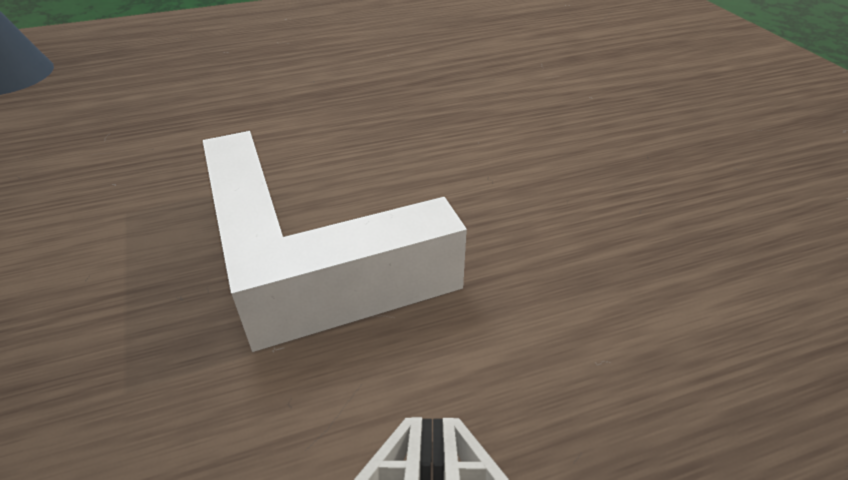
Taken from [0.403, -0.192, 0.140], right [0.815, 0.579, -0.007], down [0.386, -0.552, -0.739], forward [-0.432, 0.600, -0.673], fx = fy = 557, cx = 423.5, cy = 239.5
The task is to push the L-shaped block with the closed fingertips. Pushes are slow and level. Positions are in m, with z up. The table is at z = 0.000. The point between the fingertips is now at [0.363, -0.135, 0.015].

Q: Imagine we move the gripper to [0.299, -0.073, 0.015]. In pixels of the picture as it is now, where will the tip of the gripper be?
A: [383, 203]

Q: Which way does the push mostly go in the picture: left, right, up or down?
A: up

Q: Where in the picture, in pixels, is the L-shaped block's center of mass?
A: [298, 242]

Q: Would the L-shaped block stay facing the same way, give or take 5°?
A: No.

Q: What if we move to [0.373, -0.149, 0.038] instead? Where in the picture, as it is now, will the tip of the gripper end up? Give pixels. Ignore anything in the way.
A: [433, 448]

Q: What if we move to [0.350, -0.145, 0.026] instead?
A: [361, 406]

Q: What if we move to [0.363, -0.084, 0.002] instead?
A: [524, 326]

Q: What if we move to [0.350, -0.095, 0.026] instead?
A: [474, 277]
